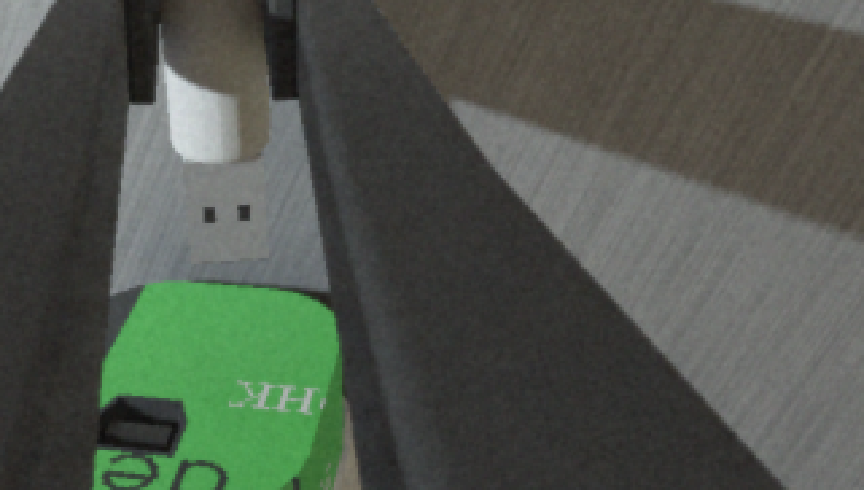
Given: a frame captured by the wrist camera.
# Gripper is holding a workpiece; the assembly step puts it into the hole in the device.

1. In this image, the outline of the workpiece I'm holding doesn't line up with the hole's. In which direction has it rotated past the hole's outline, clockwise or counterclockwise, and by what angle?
Counterclockwise, 14°.

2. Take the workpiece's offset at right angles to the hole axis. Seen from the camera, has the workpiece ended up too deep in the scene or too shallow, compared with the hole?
Too deep

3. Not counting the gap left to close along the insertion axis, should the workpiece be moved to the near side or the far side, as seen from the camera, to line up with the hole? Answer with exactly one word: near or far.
near

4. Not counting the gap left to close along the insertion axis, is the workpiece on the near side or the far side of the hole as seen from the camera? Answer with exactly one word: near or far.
far

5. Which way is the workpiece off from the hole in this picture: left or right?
right
